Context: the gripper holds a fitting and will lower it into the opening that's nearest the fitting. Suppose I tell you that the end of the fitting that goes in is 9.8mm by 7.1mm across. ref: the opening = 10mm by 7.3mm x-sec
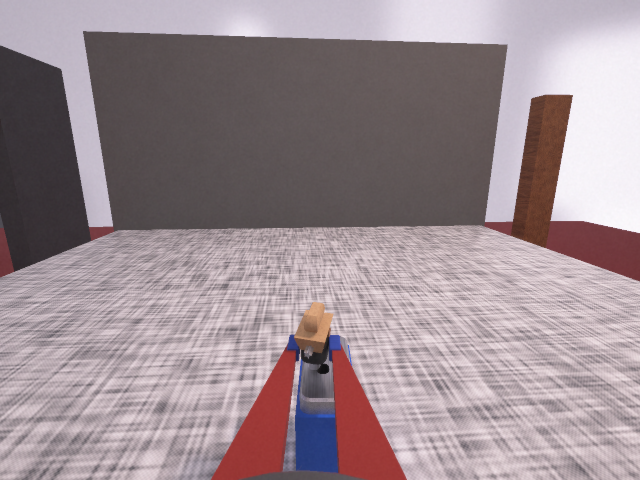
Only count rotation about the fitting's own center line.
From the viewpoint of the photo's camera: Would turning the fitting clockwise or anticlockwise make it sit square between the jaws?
anticlockwise

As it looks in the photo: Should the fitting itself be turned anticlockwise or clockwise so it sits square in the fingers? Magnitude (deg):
anticlockwise, 12.6 degrees

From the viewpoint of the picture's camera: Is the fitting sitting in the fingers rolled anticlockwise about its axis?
no

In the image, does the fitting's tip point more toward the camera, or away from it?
away
